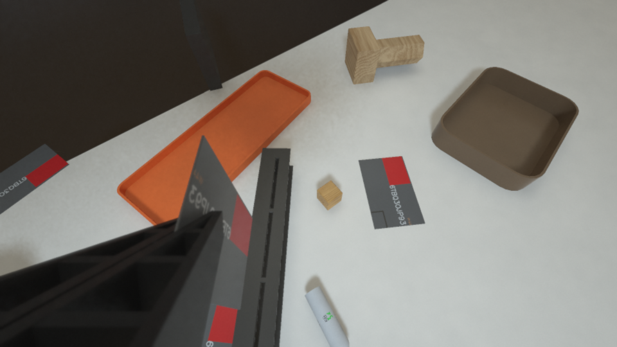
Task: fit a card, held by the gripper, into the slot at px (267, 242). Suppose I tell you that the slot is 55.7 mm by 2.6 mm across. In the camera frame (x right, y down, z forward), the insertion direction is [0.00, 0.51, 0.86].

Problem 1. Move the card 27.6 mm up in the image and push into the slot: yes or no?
Yes. It's already straight, so go ahead.
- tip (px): (246,259)
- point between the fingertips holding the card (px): (211,223)
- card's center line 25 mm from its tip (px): (235,249)
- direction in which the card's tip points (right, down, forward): [0.00, 0.51, 0.86]
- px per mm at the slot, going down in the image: 1.2
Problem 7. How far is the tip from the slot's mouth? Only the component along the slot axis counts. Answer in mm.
Hard to tell from this far: roughly 55 to 80 mm. A closer look would settle it.
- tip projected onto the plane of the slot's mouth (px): (263,276)
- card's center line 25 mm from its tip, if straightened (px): (235,249)
